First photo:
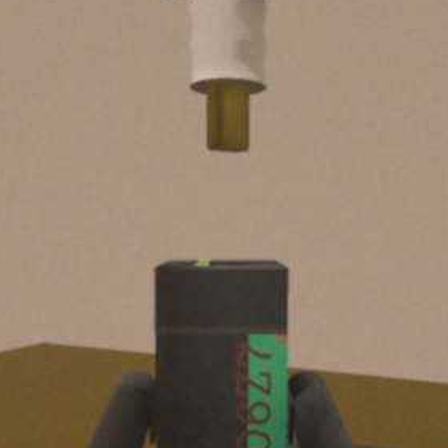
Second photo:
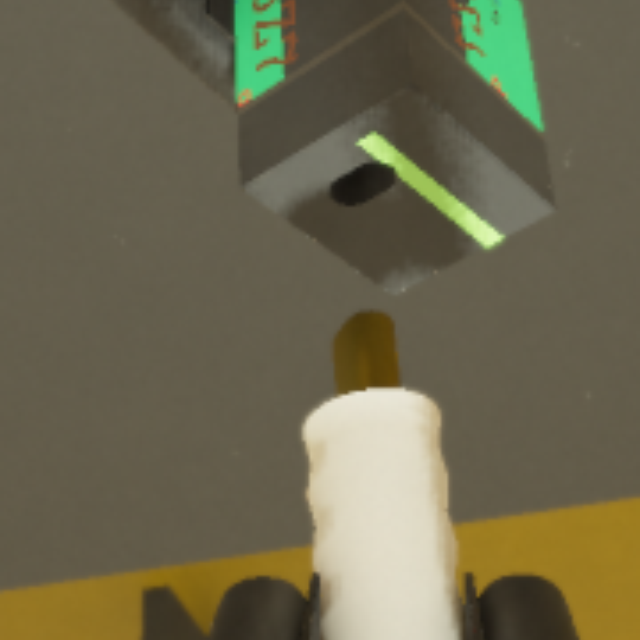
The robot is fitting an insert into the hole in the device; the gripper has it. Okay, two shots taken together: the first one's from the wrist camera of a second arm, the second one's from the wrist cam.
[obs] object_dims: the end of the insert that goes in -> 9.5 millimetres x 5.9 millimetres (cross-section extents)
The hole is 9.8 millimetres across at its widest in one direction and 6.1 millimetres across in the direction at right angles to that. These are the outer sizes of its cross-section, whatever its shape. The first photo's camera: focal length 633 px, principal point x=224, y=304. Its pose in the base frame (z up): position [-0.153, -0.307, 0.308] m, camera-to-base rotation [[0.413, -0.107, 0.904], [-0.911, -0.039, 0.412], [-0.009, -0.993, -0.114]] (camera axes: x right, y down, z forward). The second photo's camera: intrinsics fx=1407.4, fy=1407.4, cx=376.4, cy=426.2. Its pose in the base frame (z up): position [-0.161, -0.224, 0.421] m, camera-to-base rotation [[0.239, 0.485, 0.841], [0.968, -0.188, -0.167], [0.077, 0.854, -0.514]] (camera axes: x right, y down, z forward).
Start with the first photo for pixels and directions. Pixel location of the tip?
x=228, y=149

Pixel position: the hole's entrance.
x=228, y=263

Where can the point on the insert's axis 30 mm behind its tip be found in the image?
x=227, y=4

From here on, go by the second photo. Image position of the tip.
x=362, y=331

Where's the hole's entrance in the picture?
x=362, y=184

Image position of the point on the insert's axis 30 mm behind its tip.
x=385, y=562

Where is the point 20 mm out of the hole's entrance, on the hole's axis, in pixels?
x=373, y=310

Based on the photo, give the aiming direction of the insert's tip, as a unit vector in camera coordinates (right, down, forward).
[-0.09, -0.87, 0.49]

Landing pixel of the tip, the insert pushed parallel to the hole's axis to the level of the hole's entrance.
x=349, y=173

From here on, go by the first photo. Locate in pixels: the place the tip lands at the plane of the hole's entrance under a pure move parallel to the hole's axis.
x=228, y=264

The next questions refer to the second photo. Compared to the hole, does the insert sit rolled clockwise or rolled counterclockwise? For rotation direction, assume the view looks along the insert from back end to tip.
Counterclockwise

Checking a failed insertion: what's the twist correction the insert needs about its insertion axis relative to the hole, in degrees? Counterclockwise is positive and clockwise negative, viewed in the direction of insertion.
-26°

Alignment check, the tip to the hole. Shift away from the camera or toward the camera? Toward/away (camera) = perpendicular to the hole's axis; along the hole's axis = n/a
Away

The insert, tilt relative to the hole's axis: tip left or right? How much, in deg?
Left, 1°

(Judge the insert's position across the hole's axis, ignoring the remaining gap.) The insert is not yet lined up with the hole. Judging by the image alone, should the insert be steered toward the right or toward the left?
Toward the right

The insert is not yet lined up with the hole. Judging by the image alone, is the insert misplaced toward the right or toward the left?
Toward the left

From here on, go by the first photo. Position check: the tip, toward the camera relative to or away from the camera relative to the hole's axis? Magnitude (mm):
Toward, 2.8 mm

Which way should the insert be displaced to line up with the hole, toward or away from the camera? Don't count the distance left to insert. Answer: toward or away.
away
